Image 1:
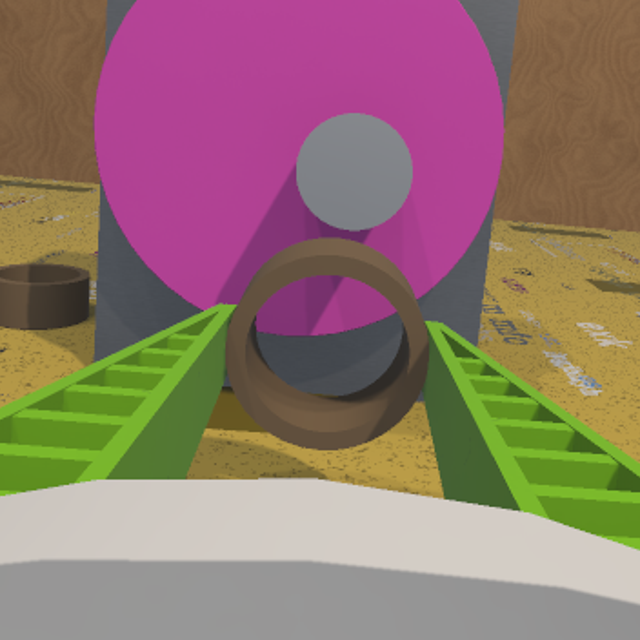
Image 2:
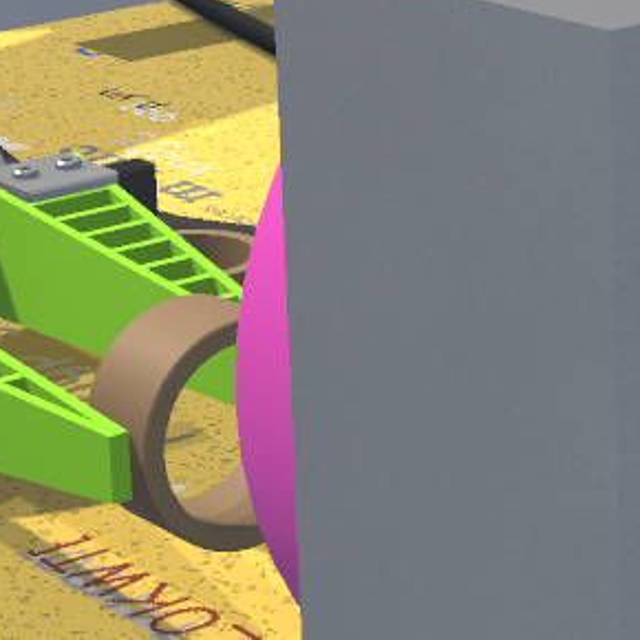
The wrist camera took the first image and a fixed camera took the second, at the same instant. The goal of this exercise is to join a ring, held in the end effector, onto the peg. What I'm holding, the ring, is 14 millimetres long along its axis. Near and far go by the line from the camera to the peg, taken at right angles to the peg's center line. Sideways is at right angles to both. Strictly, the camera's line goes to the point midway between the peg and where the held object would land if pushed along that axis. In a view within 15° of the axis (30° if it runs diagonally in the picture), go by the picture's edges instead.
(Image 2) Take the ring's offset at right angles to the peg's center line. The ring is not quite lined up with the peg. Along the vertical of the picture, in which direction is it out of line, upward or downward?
Downward
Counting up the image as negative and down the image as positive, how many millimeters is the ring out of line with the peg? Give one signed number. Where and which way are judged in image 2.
+19.6 mm
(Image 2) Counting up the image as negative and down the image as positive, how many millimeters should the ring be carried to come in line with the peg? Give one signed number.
-19.6 mm
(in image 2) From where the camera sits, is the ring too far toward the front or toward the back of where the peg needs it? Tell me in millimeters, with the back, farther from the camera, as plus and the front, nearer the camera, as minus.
+15.2 mm
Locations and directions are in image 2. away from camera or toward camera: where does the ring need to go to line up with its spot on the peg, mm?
toward camera, 15.2 mm
